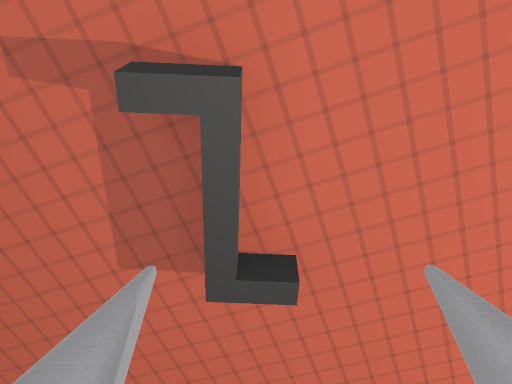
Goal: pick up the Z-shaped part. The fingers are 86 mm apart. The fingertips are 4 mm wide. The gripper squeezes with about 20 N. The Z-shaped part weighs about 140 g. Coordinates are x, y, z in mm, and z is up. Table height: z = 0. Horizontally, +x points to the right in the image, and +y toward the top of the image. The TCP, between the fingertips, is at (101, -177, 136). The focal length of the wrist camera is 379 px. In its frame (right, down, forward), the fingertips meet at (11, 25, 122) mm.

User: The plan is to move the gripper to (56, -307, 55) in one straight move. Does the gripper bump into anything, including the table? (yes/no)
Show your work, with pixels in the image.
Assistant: Path of the gripper's tip: (289, 269) to (207, 341)
Height above the table: 136 mm to 55 mm
Nothing is in the way.
Answer: no

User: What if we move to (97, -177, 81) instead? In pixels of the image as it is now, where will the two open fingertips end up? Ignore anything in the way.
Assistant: (178, 189) and (369, 188)

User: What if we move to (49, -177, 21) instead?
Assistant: (117, 141) and (262, 140)
